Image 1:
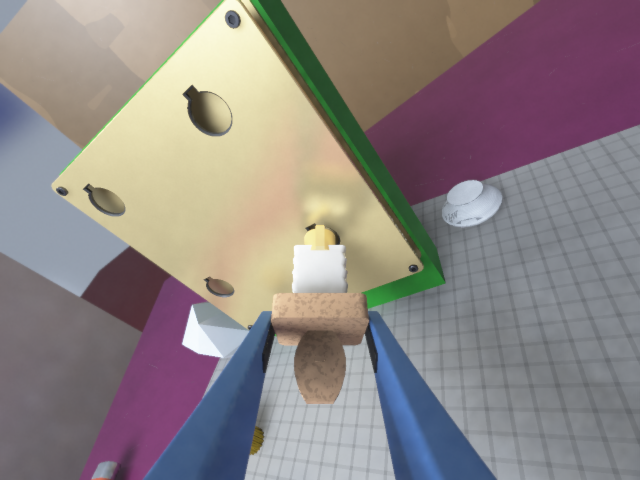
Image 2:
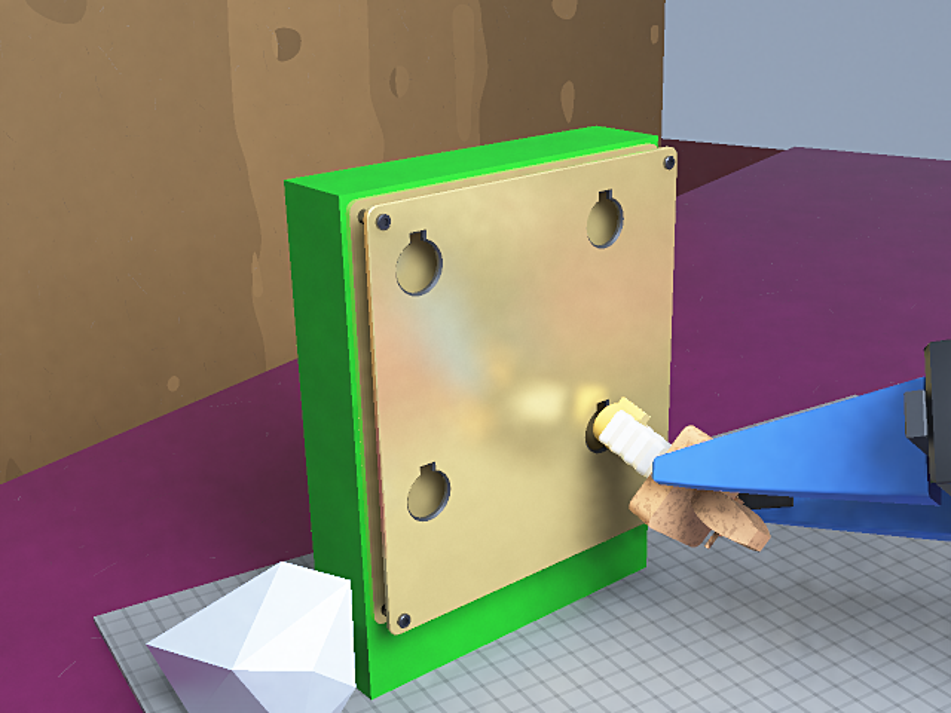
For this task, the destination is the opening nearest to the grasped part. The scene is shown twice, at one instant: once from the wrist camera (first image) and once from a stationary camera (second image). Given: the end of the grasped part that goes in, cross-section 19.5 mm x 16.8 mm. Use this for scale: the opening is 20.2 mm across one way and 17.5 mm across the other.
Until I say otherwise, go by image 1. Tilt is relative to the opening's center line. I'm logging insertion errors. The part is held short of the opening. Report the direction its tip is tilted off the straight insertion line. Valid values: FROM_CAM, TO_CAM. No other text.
TO_CAM
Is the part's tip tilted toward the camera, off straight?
Yes.
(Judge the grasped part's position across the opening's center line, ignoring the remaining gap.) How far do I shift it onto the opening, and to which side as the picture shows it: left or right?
1.9 mm to the right
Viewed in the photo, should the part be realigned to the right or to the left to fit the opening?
Right
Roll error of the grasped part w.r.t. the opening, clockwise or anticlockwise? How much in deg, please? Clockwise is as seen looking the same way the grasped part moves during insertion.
36.2° clockwise
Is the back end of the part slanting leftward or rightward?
It slants rightward.
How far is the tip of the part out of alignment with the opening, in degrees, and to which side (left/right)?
6.2 degrees, left
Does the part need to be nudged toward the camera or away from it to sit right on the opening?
Away from it
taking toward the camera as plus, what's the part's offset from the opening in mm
+3.9 mm
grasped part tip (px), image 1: (319, 237)
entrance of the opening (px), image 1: (323, 240)
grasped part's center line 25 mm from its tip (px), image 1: (319, 278)
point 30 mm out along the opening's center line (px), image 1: (317, 281)
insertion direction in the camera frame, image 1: [0.09, -0.67, 0.74]
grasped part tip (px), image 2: (608, 421)
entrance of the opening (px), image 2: (602, 430)
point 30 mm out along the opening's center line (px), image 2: (659, 453)
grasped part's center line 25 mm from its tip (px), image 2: (651, 455)
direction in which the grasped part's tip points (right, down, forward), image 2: [-0.57, -0.48, 0.67]
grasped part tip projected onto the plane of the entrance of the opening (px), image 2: (605, 419)
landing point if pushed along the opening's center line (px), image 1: (320, 234)
